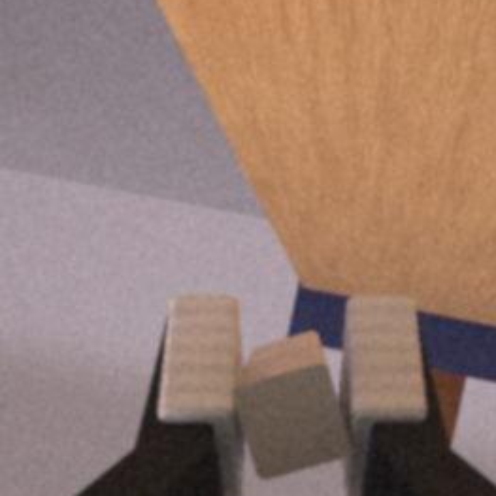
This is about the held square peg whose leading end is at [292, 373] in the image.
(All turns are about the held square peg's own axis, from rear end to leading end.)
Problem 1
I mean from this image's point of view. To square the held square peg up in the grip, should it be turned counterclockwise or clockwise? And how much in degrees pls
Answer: clockwise, 16.4 degrees
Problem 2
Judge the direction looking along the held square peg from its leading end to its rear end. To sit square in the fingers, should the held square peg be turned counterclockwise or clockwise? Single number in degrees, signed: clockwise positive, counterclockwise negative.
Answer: -16.4
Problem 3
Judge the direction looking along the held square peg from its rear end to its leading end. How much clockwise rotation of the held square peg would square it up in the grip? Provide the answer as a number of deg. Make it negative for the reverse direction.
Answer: 16.4
